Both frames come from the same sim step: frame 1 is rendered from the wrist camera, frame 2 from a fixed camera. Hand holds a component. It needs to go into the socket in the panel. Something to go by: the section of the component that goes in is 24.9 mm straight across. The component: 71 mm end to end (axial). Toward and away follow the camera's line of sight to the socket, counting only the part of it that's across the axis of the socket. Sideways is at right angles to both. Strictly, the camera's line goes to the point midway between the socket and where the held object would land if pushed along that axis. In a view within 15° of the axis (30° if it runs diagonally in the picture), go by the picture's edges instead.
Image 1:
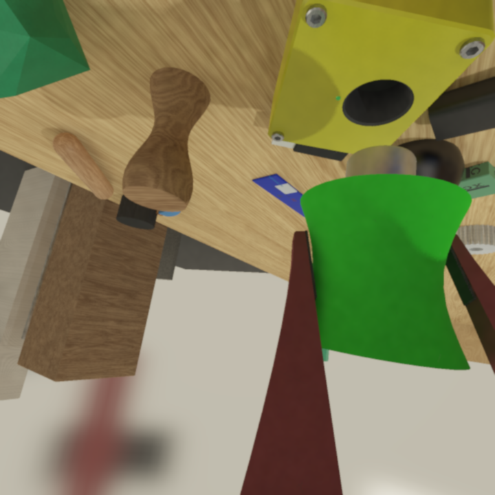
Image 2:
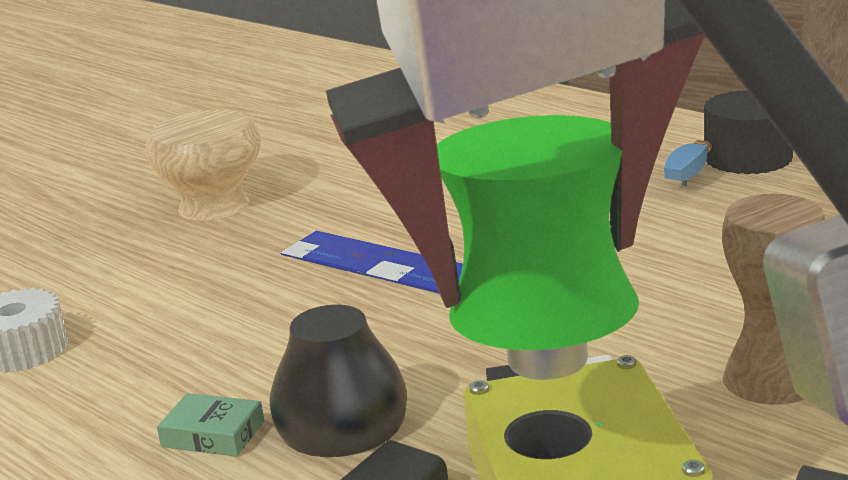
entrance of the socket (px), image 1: (376, 105)
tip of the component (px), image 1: (380, 161)
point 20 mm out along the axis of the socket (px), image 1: (374, 145)
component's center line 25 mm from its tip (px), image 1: (376, 222)
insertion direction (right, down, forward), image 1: [0.14, -0.96, 0.24]
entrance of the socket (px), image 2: (547, 433)
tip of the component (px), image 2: (548, 361)
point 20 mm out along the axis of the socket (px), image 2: (544, 381)
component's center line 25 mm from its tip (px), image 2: (541, 288)
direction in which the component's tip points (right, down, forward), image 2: [0.11, 0.92, 0.37]
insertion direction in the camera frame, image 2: [0.09, 0.90, 0.42]
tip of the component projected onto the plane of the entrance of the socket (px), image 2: (553, 443)
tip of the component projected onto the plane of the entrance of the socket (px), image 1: (383, 95)
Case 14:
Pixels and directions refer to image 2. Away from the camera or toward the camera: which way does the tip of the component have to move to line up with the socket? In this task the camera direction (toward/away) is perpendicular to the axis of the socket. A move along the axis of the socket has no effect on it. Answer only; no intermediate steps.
away
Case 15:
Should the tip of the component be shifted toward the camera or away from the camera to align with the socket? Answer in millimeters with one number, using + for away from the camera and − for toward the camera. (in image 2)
+5.6
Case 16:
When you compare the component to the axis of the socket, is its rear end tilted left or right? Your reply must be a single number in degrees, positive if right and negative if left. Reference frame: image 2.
-1.5
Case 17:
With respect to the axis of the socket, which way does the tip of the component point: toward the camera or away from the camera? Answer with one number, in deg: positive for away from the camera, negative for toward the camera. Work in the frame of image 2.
-3.3
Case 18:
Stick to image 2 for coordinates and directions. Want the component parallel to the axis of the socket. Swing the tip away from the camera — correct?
yes
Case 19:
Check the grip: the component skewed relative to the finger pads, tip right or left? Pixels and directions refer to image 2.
left
